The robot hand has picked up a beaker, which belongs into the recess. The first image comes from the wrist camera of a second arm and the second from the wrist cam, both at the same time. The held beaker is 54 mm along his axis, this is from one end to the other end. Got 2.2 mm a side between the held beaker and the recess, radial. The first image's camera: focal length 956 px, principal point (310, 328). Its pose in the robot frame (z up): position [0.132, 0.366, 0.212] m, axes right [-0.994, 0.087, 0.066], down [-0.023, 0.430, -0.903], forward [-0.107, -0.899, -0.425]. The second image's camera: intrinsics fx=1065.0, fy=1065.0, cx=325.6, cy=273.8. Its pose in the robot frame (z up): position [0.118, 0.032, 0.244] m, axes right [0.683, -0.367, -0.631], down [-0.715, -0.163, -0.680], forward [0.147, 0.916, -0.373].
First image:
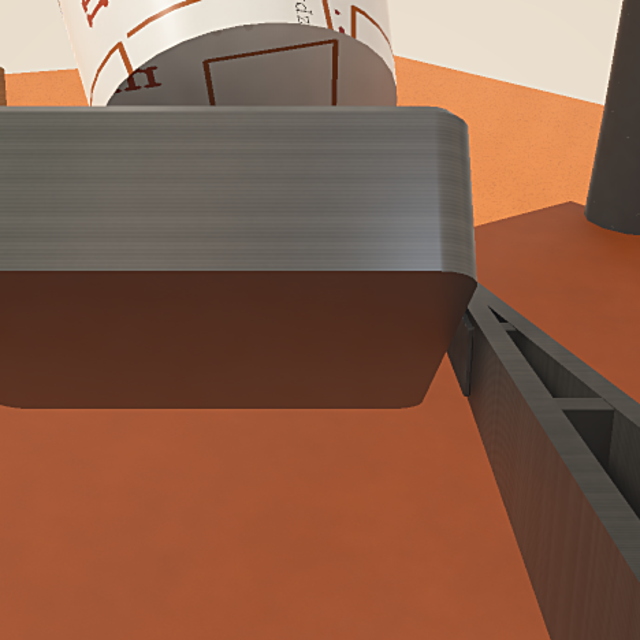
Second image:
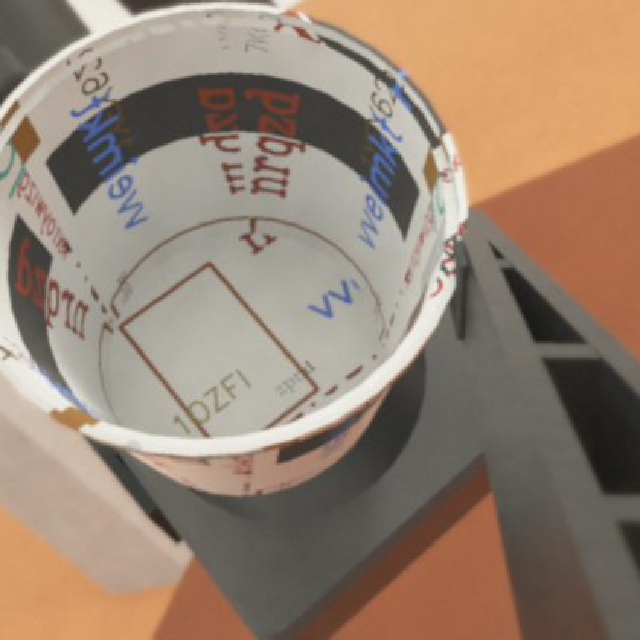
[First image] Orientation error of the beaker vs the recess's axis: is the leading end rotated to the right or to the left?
right

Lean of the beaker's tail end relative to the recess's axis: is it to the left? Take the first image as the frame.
yes

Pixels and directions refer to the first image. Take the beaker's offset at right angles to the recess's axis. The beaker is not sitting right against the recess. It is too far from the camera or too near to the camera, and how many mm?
Too near to the camera, by 1.6 mm.

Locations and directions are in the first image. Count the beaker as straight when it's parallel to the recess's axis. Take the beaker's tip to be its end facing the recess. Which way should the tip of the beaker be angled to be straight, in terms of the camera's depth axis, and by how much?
Away from the camera, 6°

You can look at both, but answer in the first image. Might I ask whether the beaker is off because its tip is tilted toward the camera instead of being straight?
Yes
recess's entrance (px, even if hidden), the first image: (233, 215)
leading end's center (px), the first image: (251, 126)
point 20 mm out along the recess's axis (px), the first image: (236, 107)
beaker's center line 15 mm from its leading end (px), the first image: (237, 55)
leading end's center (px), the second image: (245, 355)
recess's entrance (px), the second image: (283, 376)
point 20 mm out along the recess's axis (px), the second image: (254, 343)
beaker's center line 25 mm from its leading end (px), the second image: (231, 297)
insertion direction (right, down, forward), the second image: [0.22, 0.37, 0.90]
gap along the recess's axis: 15.5 mm
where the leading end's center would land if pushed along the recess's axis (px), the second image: (268, 380)
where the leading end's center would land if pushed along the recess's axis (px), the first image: (249, 211)
